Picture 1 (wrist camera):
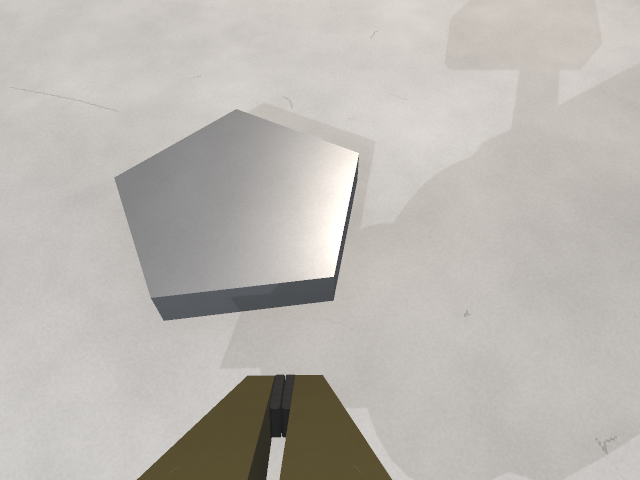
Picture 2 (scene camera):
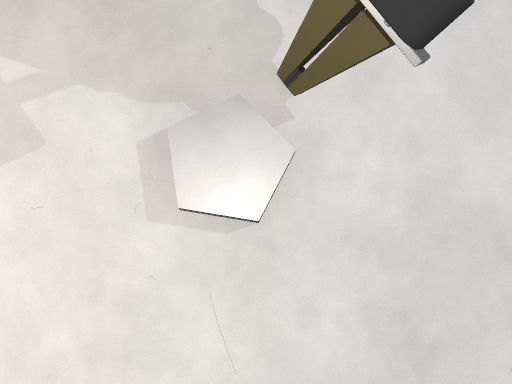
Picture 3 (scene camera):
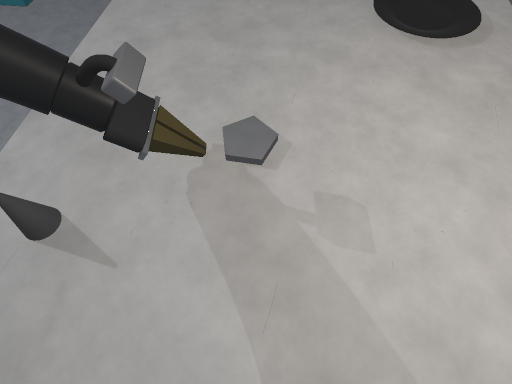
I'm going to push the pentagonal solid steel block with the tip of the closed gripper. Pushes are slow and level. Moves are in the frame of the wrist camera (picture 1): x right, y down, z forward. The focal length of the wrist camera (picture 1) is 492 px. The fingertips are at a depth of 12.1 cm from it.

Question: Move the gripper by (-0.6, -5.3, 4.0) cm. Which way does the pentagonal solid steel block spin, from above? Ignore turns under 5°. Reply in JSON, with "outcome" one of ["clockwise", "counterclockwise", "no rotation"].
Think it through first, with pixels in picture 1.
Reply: The push goes from (285, 388) to (276, 191).
In picture 1, it goes mostly up.
The center of mass is at (242, 208).
The push's line passes right of the center of mass.
Pushing up, right of the center of mass, turns it counterclockwise.
Answer: {"outcome": "counterclockwise"}

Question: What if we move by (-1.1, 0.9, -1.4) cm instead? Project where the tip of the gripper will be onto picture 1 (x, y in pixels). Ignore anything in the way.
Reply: (232, 449)

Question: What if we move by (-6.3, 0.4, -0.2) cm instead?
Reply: (24, 407)

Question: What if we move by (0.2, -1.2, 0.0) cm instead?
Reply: (293, 339)

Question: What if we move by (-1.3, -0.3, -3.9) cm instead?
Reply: (189, 441)
